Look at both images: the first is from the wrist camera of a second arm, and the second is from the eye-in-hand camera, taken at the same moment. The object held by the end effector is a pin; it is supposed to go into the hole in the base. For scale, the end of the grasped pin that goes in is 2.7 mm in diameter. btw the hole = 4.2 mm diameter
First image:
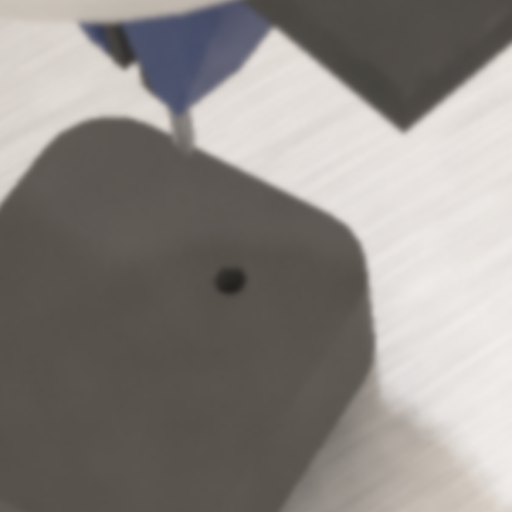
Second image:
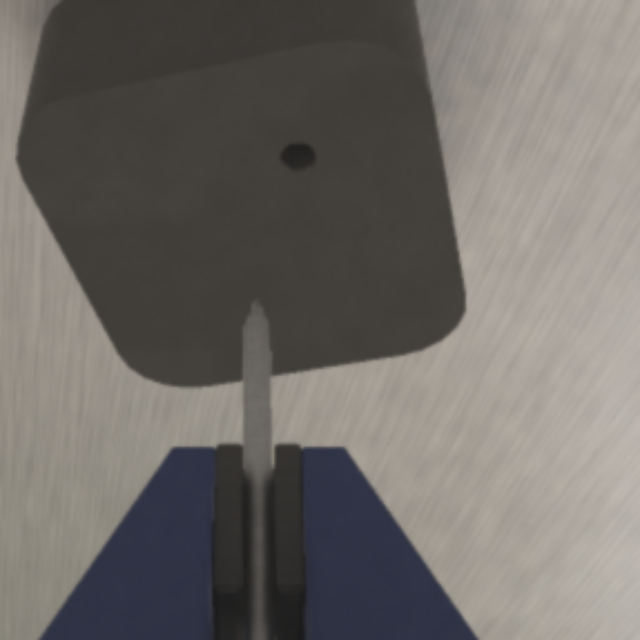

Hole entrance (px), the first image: (229, 280)
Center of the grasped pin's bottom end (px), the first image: (188, 155)
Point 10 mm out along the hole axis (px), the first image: (220, 244)
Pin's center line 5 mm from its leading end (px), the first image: (183, 134)
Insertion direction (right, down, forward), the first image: [0.00, 0.48, 0.88]
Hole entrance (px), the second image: (298, 157)
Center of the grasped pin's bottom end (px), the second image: (256, 299)
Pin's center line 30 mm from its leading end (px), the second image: (258, 546)
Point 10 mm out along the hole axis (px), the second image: (300, 213)
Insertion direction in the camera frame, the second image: [0.00, -0.75, 0.67]
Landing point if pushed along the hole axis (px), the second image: (256, 147)
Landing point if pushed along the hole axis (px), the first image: (212, 250)

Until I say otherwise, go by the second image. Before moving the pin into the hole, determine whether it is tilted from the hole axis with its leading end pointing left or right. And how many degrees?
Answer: 0°

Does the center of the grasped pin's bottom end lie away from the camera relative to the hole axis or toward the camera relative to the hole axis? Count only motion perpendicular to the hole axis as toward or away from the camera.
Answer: Toward

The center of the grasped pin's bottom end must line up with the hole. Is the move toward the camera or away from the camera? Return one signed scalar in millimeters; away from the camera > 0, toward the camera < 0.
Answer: 1.7

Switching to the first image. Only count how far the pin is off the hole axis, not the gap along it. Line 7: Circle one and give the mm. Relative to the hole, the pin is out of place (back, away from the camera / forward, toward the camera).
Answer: Back, away from the camera, 5.1 mm

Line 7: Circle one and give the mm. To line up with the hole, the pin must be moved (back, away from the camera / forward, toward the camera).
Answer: Forward, toward the camera, 5.1 mm

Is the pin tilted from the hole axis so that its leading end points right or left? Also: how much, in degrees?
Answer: Left, 1°
